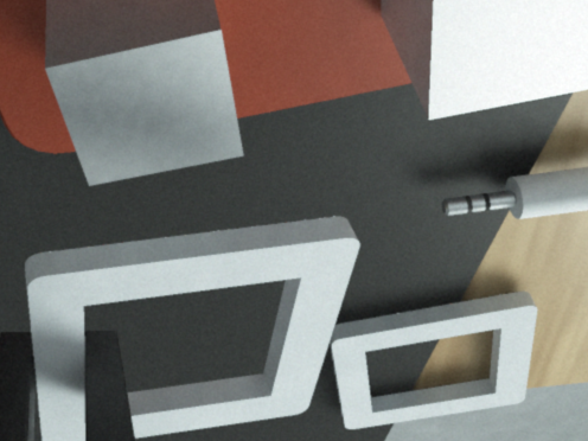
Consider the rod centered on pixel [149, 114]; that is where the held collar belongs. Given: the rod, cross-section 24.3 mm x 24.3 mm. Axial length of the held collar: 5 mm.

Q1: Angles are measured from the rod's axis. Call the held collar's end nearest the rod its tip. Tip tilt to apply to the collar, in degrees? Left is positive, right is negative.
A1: -8°

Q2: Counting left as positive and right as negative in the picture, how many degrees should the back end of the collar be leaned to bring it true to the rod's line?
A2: 8°

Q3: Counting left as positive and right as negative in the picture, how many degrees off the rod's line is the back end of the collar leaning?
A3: -8°

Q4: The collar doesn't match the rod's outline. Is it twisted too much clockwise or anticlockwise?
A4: clockwise

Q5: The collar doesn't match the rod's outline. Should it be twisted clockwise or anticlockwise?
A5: anticlockwise

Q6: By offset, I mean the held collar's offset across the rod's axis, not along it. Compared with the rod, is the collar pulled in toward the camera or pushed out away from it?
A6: Pushed out

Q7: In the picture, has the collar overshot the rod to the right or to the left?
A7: It has overshot to the right.
